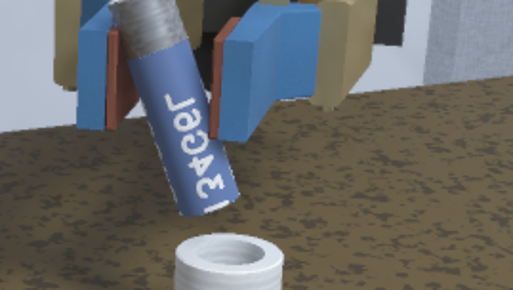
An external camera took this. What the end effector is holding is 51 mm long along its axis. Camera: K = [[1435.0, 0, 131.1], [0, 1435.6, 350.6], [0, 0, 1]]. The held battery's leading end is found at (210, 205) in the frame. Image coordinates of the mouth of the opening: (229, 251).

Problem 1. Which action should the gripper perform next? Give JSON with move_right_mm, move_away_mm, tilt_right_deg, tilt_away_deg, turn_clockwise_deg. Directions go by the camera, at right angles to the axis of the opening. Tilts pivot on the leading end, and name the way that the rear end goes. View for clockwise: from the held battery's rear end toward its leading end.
{"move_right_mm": 5.0, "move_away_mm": -3.0, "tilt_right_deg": 21, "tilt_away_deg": -5, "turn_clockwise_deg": 0}
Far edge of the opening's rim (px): (229, 239)
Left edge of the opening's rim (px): (193, 250)
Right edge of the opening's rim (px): (265, 253)
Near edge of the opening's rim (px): (229, 265)
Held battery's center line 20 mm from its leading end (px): (182, 122)
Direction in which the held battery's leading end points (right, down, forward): [0.33, 0.89, 0.30]
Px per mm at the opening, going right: 4.4
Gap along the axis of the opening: 9.9 mm
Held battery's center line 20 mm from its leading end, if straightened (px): (214, 120)
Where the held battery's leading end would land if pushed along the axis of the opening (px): (208, 246)
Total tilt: 21.6 degrees
